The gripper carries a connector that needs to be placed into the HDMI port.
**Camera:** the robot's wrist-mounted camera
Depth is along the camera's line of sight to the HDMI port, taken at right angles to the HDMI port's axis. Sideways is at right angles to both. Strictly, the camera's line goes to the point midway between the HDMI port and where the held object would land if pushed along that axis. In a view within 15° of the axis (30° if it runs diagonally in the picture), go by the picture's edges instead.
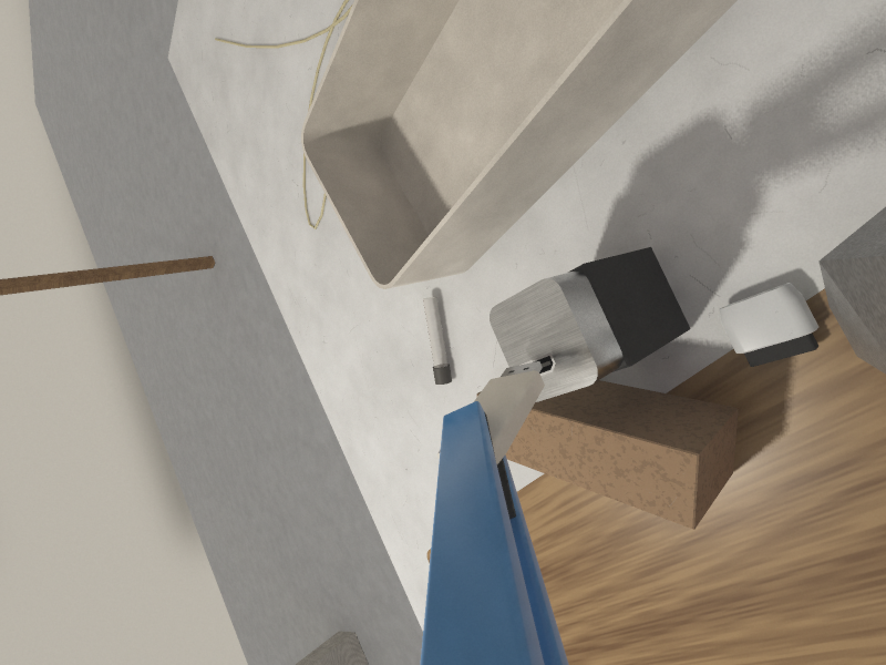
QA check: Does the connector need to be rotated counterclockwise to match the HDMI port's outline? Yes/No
Yes
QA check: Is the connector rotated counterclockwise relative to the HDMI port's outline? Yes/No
No
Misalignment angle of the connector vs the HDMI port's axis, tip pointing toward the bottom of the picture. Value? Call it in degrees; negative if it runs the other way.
-19
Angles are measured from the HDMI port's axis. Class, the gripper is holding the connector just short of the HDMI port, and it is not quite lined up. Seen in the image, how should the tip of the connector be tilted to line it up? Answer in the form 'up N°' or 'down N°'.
down 19°
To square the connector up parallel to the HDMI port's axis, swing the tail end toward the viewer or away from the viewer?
Away
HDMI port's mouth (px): [537, 367]
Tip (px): [525, 369]
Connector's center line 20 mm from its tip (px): [505, 400]
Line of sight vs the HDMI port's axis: 38°
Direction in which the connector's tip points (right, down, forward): [0.47, -0.46, 0.75]
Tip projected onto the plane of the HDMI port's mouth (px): [536, 364]
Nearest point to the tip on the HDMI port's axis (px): [526, 372]
